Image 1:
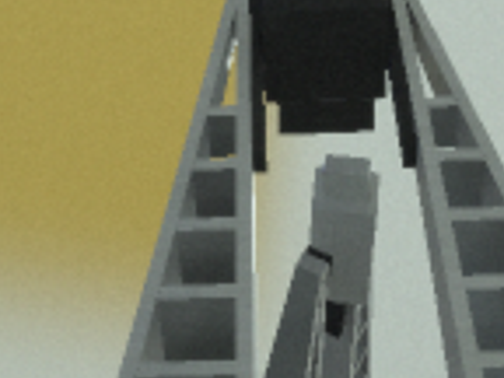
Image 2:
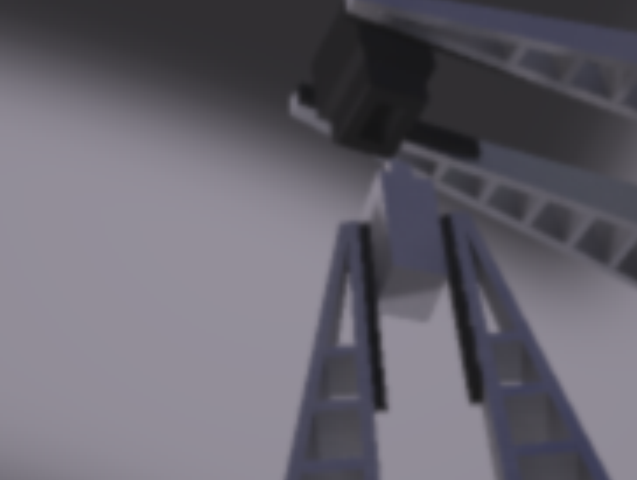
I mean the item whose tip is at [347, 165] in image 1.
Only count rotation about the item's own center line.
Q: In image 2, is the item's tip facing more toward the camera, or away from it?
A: away
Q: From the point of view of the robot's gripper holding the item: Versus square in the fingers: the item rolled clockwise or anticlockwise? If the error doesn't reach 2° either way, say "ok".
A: clockwise
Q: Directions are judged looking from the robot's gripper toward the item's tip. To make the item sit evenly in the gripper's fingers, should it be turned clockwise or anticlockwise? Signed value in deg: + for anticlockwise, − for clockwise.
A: 21
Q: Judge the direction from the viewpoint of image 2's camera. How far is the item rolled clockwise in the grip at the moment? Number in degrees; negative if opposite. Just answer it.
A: 21
